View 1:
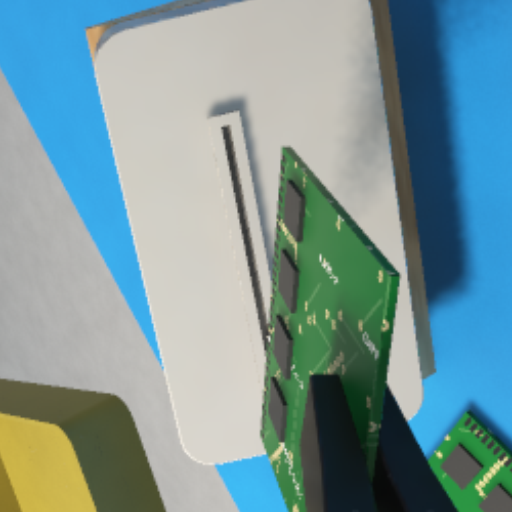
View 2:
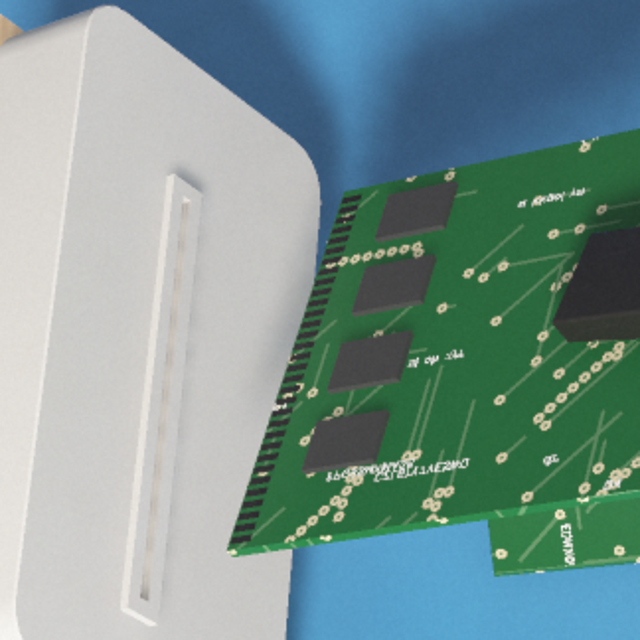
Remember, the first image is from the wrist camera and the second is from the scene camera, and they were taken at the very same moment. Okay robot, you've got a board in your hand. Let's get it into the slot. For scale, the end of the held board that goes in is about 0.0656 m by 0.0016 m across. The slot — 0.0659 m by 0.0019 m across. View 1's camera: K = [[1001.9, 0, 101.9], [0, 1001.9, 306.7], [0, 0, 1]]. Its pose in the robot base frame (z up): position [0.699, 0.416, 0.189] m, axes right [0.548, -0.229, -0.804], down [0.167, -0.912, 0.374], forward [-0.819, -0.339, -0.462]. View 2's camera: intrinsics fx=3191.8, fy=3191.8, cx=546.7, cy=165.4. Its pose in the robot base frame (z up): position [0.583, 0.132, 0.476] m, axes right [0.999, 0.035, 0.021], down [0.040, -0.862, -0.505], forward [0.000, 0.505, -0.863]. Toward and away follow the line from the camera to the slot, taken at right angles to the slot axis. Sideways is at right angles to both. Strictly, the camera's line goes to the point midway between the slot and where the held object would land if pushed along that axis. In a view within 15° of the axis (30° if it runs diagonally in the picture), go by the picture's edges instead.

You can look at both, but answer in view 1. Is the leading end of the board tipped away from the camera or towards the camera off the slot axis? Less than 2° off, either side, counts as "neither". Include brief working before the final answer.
Leading end at [274, 299]
30 mm back along its center line: [307, 364]
If it were straight, that would be at [302, 355]
The difference has a component of 10.3 px away from the camera
At about 4.99 px/mm, that's 10.3 / 4.99 = 2.1 mm
Its rear end leans asin(2.1 / 30) = 4° that way, so its leading end points towards the camera
Final answer: Towards
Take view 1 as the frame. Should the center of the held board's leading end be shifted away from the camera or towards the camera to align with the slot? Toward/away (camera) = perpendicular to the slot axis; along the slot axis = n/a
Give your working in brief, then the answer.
View 1: leading end at [274, 299], slot at [252, 265]
View 2: leading end at [289, 366], slot at [166, 391]
Let g be the gap along the axis, d the offset away from view 1's camera, and s the offset to the right in view 1
s ≈ 0.8 mm
In view 1 it looks 8.3 mm out along the axis: 0.34 g + 0.94 d = 8.3
In view 2 it looks 18.0 mm out along the axis: 0.81 g - 0.18 d + 0.56 s = 18.0
Solving: g = 21.9 mm, d = 0.9 mm
Final answer: Towards
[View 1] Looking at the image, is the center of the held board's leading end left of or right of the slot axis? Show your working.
Leading end at [274, 299], slot at [252, 265]
Gap along the axis ≈ 21.8 mm
Pushed straight in, it lands at [257, 267]
Its miss has a component of 3.7 px right
Scale that way ≈ 4.41 px/mm
Offset = 3.7 / 4.41 = 0.8 mm
Final answer: Right
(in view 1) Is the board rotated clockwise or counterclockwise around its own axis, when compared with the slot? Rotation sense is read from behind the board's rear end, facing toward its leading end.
Clockwise
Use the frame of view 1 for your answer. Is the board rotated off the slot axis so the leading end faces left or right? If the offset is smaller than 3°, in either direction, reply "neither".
neither
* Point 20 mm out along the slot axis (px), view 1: [267, 294]
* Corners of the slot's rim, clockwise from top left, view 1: [222, 131], [230, 128], [280, 388], [272, 390]
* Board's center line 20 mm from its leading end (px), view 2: [404, 345]
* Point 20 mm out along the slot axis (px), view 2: [275, 362]
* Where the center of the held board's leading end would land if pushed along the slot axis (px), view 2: [170, 398]
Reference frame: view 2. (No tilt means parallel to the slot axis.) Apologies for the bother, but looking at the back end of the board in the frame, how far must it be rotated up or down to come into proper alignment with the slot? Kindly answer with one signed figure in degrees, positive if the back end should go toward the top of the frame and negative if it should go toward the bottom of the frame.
+4°
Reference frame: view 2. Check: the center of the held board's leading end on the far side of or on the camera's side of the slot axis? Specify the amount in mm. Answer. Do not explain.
0.5 mm to the far side
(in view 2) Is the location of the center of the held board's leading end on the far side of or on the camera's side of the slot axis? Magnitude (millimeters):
0.5 mm to the far side
